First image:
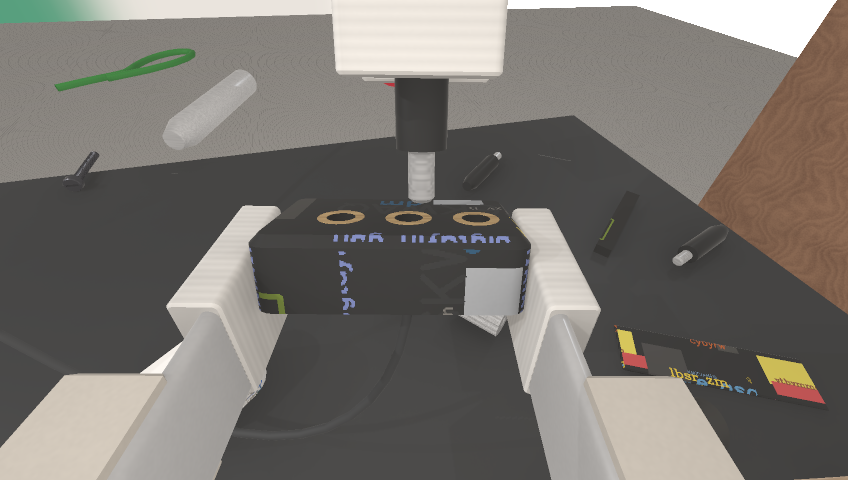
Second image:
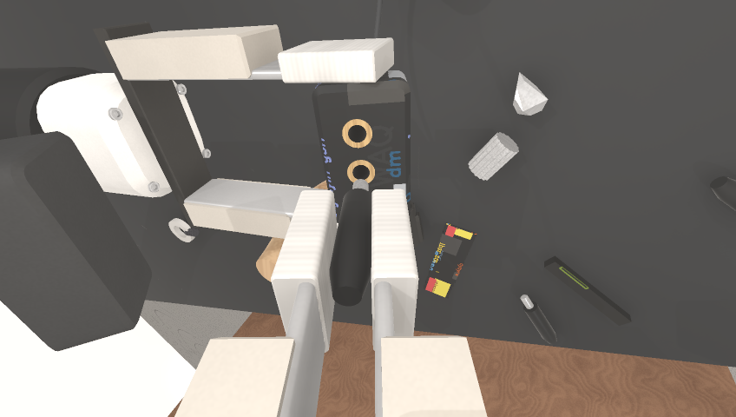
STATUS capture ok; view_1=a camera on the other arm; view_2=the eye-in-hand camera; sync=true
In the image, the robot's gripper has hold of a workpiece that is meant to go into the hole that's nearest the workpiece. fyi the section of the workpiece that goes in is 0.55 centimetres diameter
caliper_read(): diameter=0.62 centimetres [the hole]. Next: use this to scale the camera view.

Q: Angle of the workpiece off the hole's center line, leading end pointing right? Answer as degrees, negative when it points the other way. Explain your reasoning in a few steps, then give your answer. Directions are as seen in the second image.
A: Leading end at x=360, y=184
30 mm back along its center line: x=354, y=239
If it were straight, that would be at x=357, y=239
The difference has a component of 3.3 px left
At about 3.61 px/mm, that's 3.3 / 3.61 = 0.9 mm
Its back end leans asin(0.9 / 30) = 2° that way, so its leading end points right
Final answer: +2
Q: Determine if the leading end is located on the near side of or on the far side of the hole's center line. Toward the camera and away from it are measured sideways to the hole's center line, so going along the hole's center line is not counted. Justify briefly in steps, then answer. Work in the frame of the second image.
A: The second image: leading end at x=360, y=184, hole at x=361, y=172
The first image: leading end at x=421, y=200, hole at x=408, y=217
Let g be the gap along the axis, d the offset away from the second image's camera, and s the offset to the right in the second image
s ≈ 0.2 mm
In the second image it looks 4.2 mm out along the axis: 0.48 g + 0.88 d = 4.2
In the first image it looks 3.6 mm out along the axis: 0.96 g - 0.05 d + 0.29 s = 3.6
Solving: g = 3.8 mm, d = 2.7 mm
Final answer: Far side
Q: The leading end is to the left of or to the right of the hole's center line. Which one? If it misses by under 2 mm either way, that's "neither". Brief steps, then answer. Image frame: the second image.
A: Leading end at x=360, y=184, hole at x=361, y=172
Gap along the axis ≈ 3.9 mm
Pushed straight in, it lands at x=361, y=179
Its miss has a component of 0.6 px right
Scale that way ≈ 2.77 px/mm
Offset = 0.6 / 2.77 = 0.2 mm
Final answer: neither
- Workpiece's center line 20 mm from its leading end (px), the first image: x=421, y=100
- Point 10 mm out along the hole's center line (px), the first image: x=408, y=171
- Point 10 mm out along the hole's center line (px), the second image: x=360, y=186
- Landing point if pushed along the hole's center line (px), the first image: x=421, y=218
